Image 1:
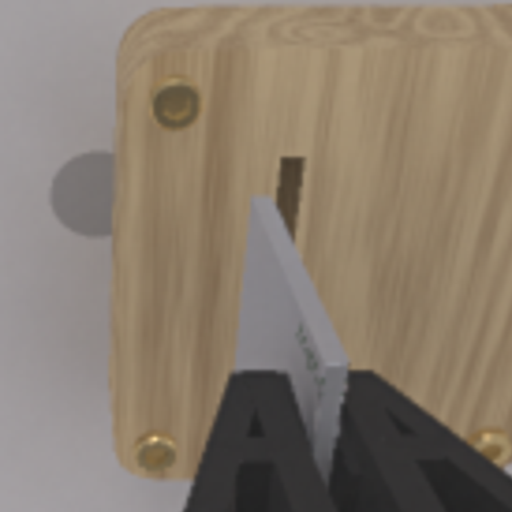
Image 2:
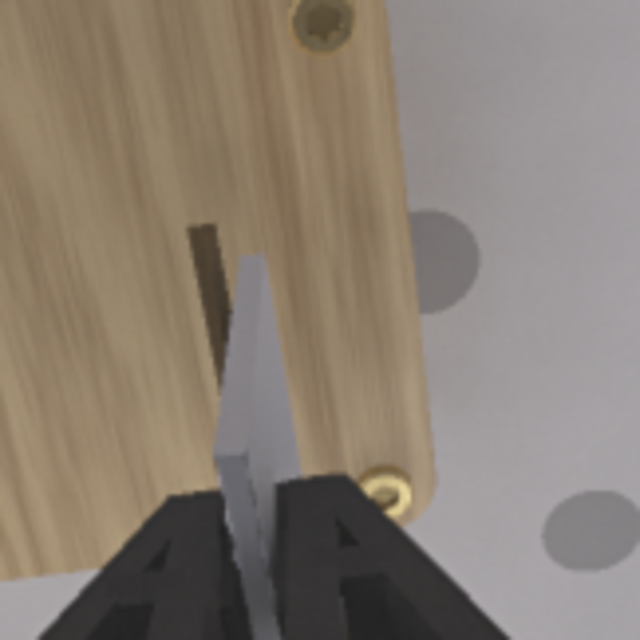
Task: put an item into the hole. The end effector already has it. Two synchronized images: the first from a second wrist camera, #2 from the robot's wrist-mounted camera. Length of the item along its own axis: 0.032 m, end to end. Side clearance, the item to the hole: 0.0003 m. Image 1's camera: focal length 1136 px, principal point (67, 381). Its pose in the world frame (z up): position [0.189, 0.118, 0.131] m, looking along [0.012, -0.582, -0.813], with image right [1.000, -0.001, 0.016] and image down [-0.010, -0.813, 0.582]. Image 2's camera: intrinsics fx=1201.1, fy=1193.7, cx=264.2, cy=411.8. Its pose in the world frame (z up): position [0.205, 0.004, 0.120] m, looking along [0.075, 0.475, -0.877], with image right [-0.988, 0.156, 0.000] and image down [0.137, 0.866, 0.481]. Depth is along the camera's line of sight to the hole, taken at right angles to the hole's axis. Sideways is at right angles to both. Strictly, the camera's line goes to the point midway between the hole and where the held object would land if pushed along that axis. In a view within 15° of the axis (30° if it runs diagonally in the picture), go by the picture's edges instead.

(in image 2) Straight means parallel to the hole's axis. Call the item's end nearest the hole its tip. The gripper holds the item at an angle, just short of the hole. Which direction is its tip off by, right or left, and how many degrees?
Right, 2 degrees
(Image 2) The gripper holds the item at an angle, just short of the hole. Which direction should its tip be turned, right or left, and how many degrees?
Left, 2 degrees
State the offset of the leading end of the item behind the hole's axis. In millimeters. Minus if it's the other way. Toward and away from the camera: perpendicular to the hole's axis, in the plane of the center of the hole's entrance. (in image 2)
-1.0
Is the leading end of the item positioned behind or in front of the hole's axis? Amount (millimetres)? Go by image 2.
1.0 mm in front
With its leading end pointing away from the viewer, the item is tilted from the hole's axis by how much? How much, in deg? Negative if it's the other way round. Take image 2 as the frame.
-2
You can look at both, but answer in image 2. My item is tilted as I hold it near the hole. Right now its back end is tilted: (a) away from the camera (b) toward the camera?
a
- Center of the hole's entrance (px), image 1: (281, 254)
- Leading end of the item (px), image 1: (250, 294)
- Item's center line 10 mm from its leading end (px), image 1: (268, 343)
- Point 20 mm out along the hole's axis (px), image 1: (314, 350)
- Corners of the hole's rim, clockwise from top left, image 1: (280, 157), (305, 157), (281, 342), (259, 342)
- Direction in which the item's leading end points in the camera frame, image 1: [-0.06, -0.56, 0.82]
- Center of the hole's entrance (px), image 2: (223, 343)
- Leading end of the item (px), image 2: (273, 375)
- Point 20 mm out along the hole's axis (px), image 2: (216, 447)
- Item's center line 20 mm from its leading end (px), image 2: (266, 501)
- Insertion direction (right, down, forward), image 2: [0.00, -0.48, 0.88]
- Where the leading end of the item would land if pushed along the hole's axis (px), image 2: (273, 335)
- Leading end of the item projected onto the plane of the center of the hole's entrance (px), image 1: (239, 256)
